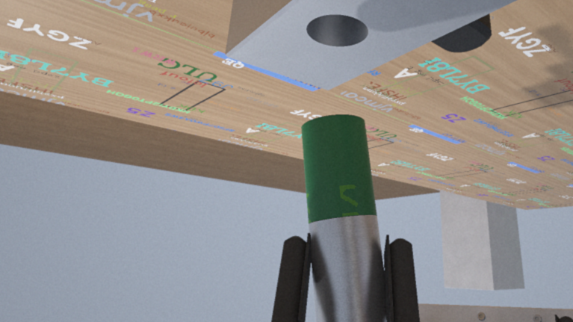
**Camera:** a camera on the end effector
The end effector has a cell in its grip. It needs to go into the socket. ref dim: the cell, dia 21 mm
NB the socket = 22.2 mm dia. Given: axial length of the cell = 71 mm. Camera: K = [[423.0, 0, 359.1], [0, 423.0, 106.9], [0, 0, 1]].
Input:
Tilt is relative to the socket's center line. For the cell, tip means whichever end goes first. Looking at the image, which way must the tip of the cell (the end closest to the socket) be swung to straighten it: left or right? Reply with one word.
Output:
right

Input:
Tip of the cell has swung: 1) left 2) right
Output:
1

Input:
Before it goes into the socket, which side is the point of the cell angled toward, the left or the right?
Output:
It's angled toward the left.
